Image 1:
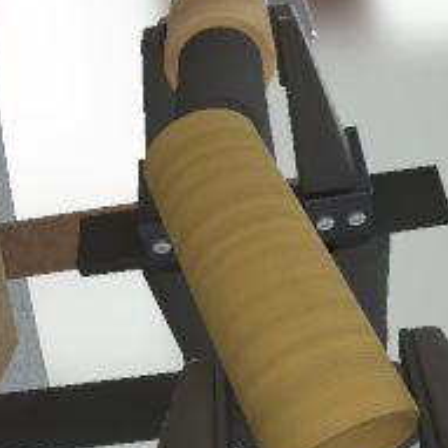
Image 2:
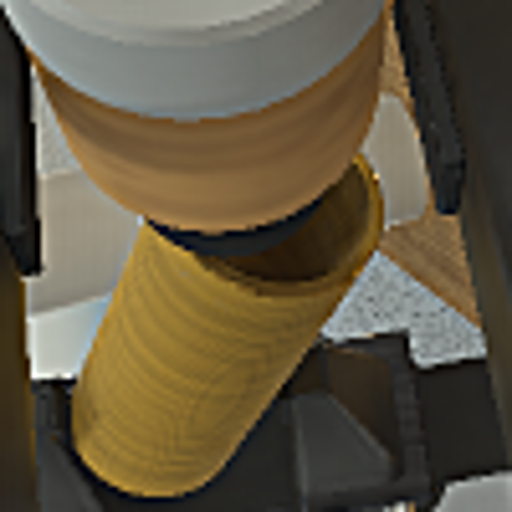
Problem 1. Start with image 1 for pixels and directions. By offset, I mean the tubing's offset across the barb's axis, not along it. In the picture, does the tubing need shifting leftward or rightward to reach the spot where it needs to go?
It needs shifting rightward.
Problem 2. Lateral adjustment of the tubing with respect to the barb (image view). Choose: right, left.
Right
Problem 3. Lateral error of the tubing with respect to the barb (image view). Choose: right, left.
Left
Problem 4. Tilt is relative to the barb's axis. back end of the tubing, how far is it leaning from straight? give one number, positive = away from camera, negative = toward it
+8.3°
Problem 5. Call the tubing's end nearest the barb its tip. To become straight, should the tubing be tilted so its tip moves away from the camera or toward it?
It should be tilted so its tip moves away from the camera.
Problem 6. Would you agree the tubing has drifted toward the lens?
No
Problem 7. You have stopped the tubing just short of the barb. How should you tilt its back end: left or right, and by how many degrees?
Left, 19.3°
